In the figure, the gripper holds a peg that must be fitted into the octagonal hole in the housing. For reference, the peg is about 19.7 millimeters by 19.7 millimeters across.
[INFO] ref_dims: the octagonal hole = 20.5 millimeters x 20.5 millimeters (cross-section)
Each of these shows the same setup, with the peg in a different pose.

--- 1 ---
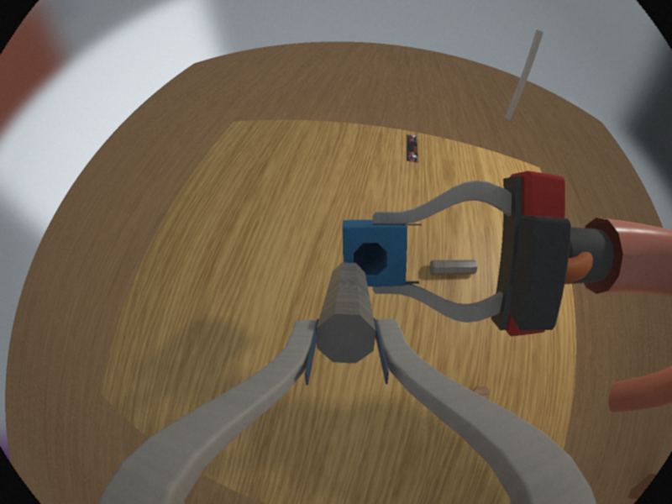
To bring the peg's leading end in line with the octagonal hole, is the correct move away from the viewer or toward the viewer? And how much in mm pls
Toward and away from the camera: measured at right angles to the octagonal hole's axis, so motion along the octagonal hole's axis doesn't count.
Toward, 7.7 mm
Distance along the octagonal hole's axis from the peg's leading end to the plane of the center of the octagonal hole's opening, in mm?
Can't tell exactly when looking along the axis: probably 0 to 8 mm. A look from the side would help.

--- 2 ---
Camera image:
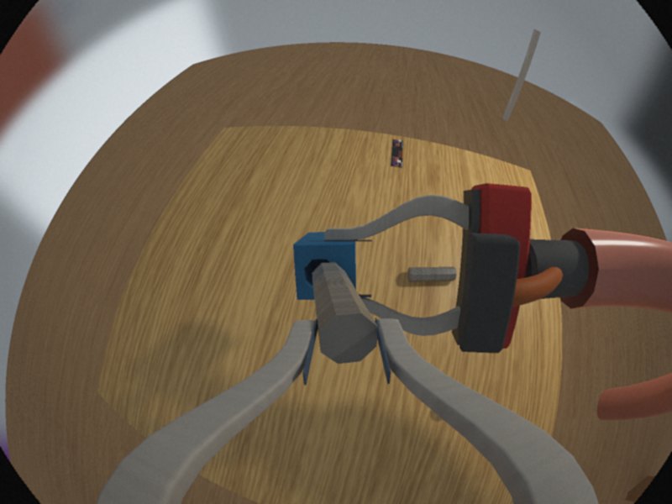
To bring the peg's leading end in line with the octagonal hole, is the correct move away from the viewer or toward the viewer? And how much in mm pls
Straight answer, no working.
Away, 2.0 mm
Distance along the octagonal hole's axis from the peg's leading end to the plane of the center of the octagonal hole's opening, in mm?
9.0 mm

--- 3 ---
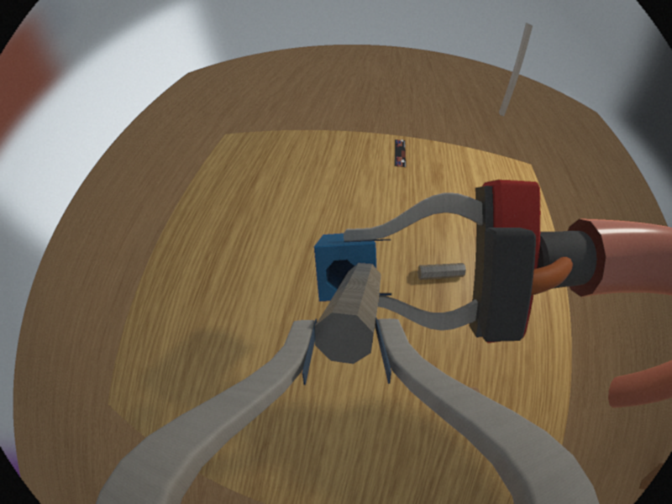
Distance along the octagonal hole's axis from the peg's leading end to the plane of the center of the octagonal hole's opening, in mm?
11.2 mm

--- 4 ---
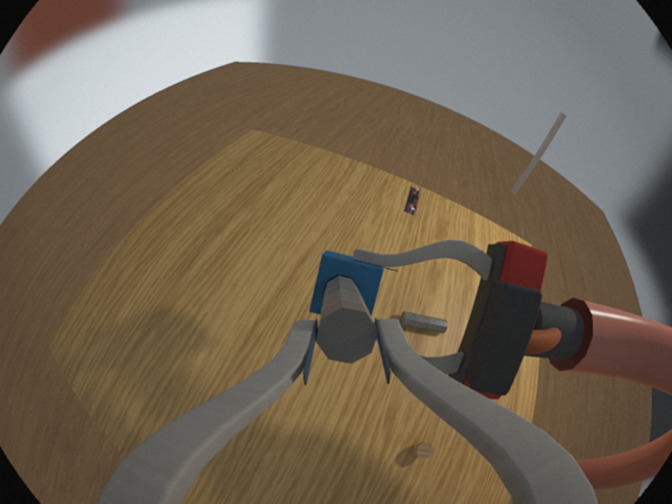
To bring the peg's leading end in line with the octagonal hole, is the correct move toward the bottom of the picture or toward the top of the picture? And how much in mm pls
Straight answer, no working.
0.0 mm
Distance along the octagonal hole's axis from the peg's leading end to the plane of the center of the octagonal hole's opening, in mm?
Can't tell exactly when looking along the axis: probably 0 to 8 mm. A look from the side would help.

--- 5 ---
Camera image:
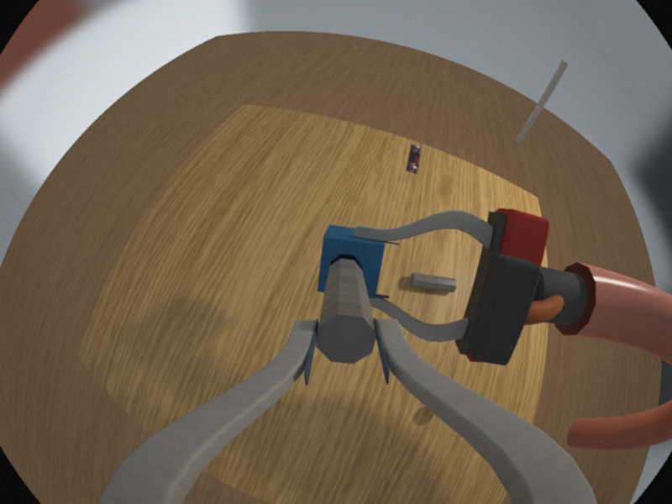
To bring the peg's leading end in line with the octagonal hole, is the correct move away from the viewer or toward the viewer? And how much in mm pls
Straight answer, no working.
Away, 0.1 mm
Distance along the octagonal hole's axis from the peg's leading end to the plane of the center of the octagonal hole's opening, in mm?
10.5 mm

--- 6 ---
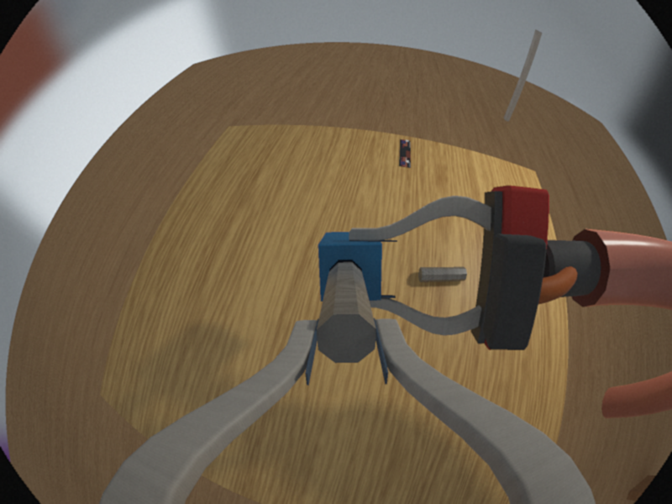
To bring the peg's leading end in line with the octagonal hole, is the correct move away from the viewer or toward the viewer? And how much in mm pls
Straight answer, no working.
0.0 mm
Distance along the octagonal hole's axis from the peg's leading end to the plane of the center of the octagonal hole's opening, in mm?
5.7 mm

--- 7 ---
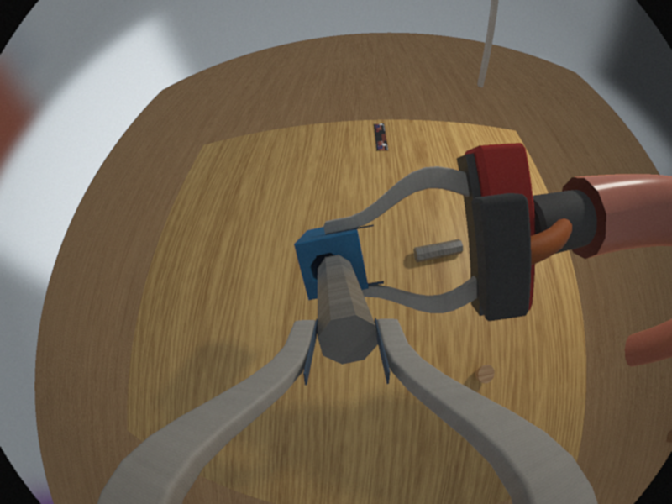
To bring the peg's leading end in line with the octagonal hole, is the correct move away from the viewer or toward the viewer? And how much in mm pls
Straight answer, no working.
Away, 0.6 mm
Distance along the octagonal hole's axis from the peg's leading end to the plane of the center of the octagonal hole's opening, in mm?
3.8 mm

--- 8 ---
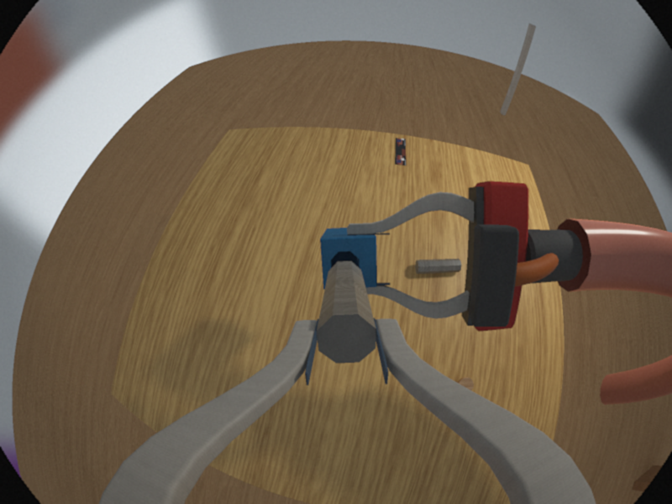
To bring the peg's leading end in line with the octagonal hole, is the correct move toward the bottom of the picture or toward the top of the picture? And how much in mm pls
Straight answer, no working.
0.0 mm
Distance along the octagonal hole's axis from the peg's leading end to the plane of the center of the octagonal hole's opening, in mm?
Can't tell exactly when looking along the axis: probably 16 to 34 mm. A look from the side would help.
